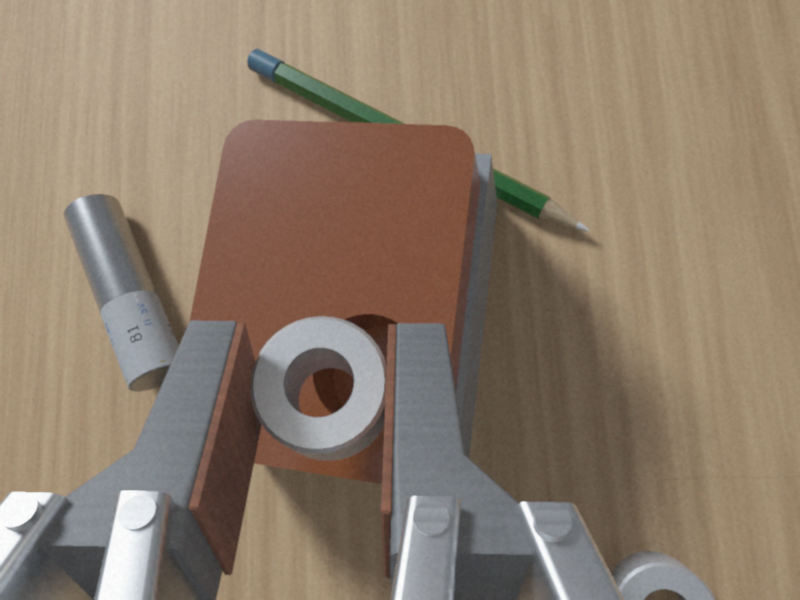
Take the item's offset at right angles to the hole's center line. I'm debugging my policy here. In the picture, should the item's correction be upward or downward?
Upward
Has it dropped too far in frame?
Yes
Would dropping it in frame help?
No
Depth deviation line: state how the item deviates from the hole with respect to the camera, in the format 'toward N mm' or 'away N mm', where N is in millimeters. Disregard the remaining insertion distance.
away 2 mm
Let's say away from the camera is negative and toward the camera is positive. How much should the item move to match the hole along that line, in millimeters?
+2 mm
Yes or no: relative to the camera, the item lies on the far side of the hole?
Yes
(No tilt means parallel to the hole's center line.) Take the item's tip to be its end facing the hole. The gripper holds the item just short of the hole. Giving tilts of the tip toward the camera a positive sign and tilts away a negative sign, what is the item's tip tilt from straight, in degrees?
-8°
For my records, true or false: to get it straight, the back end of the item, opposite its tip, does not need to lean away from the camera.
False
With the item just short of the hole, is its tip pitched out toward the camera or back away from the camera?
Back away from the camera
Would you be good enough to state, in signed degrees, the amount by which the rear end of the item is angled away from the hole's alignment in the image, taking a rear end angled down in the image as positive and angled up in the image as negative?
-9°
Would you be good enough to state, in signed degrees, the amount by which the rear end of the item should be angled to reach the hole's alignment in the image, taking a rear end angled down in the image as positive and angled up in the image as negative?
+9°
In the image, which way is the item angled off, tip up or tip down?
Tip down
